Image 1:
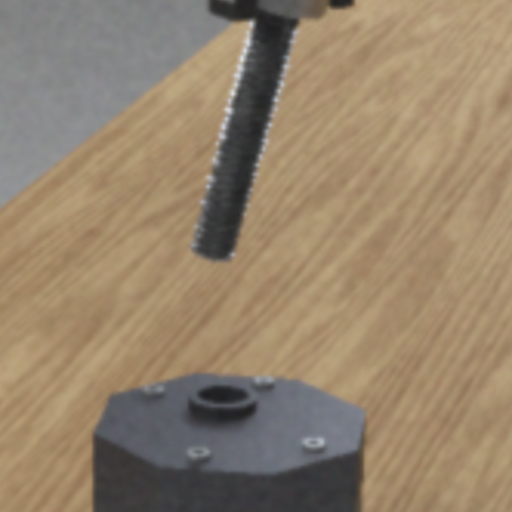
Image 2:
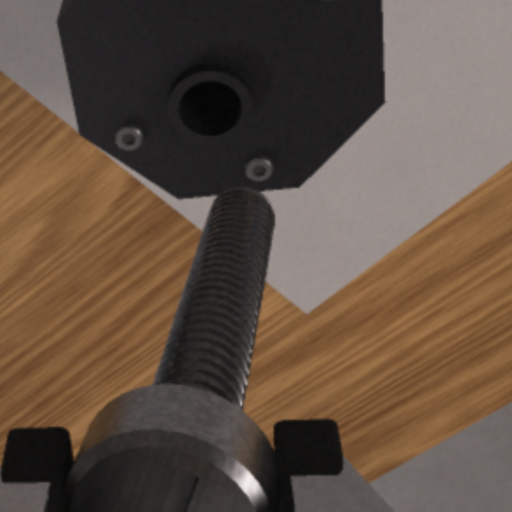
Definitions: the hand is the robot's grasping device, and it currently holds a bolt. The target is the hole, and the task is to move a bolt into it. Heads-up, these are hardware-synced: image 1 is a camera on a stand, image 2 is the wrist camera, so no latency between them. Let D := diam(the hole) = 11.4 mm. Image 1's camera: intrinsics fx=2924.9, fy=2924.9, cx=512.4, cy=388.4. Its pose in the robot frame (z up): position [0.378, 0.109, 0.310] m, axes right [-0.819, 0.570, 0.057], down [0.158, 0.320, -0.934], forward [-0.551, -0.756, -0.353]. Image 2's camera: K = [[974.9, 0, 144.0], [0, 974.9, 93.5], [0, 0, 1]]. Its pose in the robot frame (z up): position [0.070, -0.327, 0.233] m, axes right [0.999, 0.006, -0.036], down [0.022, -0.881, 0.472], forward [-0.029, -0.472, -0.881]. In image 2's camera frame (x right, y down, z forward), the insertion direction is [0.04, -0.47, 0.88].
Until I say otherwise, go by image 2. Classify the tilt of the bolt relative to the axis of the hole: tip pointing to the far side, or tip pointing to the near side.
Far side

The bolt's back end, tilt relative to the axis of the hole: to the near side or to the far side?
Near side

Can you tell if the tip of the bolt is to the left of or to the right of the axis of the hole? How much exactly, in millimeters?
Right, 4.1 mm

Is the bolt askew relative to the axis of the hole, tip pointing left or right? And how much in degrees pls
Right, 8°

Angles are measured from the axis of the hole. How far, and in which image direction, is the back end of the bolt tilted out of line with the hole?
8° to the left
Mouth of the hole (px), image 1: (223, 394)
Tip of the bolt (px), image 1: (211, 253)
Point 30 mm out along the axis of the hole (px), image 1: (226, 265)
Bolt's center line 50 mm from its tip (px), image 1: (271, 38)
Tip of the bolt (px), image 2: (242, 214)
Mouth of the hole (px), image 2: (210, 109)
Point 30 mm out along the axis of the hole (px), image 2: (214, 203)
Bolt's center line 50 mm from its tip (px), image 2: (192, 418)
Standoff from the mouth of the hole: 33.4 mm
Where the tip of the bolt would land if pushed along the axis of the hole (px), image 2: (232, 107)
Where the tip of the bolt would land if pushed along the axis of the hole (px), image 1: (208, 398)

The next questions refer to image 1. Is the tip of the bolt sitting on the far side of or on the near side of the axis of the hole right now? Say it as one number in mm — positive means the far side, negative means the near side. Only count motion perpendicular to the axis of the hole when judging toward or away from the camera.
-2.5

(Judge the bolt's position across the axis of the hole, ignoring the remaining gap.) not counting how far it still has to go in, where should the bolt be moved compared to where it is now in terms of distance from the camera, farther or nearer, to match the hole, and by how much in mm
farther, 2.5 mm

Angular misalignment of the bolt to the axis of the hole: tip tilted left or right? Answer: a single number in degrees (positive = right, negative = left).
-13
